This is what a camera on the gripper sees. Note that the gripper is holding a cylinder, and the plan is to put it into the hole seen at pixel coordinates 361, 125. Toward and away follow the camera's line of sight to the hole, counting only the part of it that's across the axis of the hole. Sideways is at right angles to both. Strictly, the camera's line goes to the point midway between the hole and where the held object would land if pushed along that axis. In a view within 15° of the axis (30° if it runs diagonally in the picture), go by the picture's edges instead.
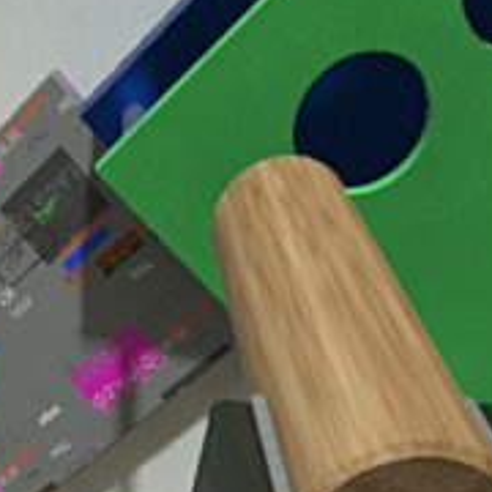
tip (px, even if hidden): (278, 222)
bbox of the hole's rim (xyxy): [292, 50, 432, 193]
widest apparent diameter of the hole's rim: 155 px
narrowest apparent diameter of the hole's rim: 128 px
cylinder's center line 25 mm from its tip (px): (306, 291)
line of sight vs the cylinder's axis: 25°
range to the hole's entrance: 17.4 cm
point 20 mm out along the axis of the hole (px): (391, 165)
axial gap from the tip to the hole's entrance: 10.9 mm
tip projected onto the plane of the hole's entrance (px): (269, 199)
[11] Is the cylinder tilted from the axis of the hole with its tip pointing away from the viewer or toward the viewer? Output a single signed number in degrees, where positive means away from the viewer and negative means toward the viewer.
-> -1
